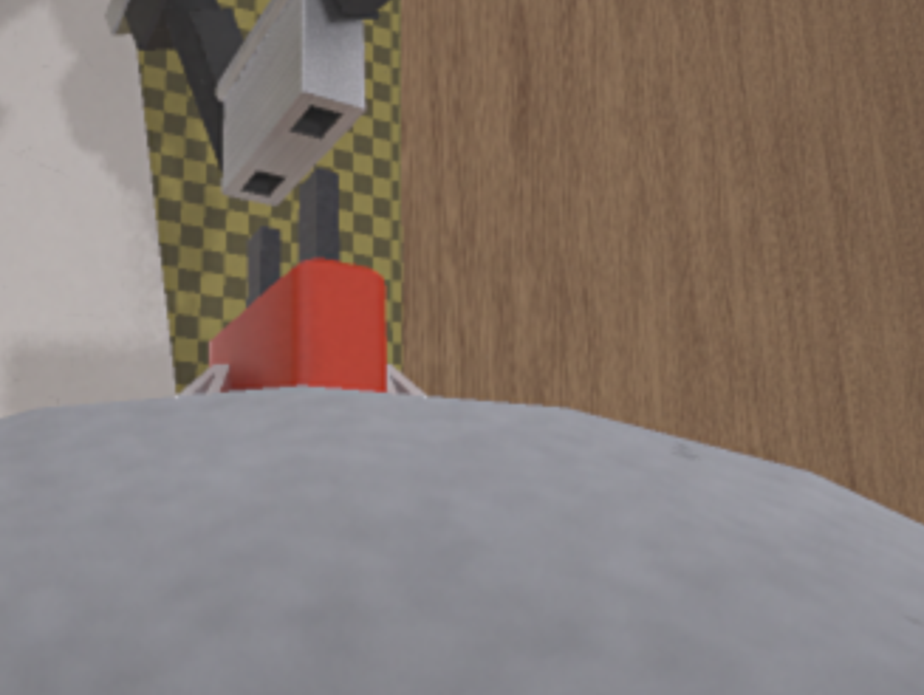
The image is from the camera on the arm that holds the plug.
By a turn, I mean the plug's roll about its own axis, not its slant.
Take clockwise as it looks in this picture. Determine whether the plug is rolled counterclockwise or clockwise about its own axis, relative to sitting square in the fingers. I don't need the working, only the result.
Clockwise

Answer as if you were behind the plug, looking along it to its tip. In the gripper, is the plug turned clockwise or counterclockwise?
Clockwise

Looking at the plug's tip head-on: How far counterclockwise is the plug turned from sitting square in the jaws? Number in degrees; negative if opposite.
25
